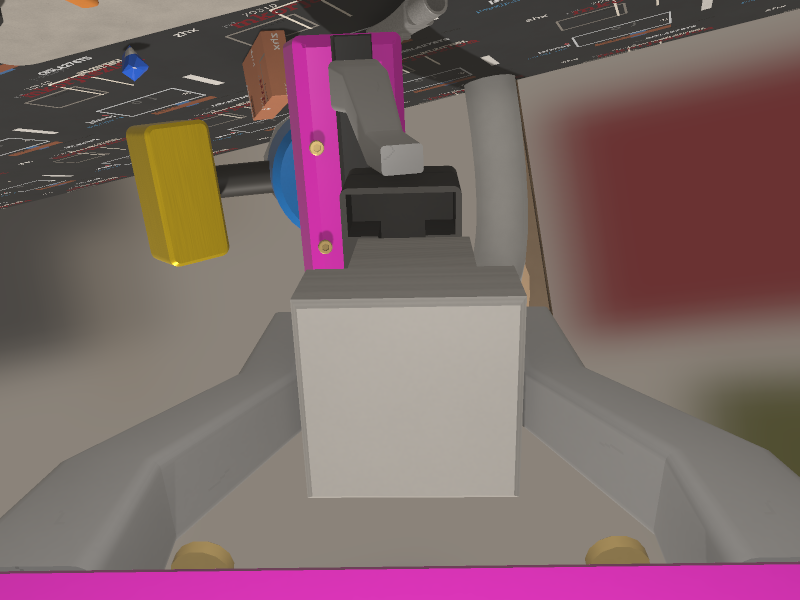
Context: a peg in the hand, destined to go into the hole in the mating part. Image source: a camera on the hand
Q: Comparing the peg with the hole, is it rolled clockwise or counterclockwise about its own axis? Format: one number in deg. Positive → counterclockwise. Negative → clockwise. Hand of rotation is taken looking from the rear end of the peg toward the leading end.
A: 0.0
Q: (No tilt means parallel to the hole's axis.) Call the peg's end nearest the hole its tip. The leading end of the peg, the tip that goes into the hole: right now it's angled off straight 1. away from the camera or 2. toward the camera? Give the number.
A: 1
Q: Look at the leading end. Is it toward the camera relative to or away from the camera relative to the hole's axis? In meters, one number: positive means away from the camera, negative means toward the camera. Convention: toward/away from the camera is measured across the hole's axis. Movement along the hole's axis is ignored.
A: 0.001
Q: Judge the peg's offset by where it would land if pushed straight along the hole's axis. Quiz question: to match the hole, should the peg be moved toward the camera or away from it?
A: Toward it
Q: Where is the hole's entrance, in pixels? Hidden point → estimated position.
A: [402, 245]
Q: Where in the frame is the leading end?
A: [414, 290]
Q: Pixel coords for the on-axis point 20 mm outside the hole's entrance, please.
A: [400, 274]
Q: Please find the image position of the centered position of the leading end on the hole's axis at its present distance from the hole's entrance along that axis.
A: [399, 283]
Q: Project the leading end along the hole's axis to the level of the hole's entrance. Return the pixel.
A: [414, 251]
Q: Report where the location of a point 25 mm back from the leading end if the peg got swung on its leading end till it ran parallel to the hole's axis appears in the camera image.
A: [414, 342]
